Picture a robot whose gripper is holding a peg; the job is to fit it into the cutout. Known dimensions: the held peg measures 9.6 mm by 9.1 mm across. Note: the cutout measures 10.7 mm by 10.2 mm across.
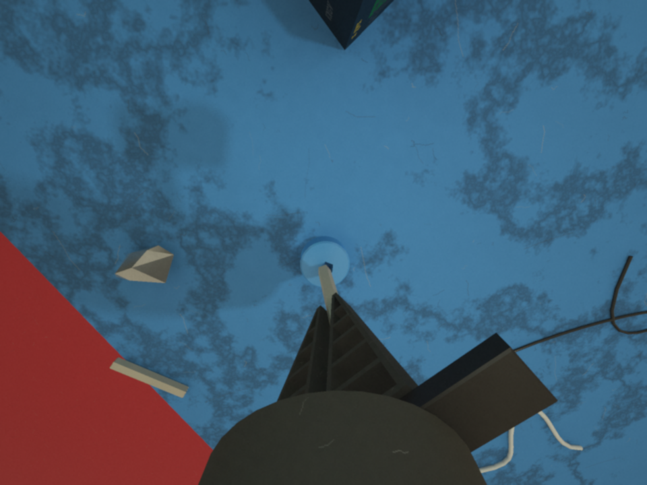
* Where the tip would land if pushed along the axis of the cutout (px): (323, 268)
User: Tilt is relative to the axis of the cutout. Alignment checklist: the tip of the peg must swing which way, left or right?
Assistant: right
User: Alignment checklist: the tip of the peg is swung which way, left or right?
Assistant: left
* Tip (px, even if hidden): (323, 270)
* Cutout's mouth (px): (326, 268)
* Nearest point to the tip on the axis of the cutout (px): (327, 269)
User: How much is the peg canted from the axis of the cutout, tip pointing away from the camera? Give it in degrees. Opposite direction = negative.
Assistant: -5
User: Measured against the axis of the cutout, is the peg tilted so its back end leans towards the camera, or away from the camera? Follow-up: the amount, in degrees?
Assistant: Away, 5°
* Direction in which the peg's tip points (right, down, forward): [-0.13, -0.38, 0.92]
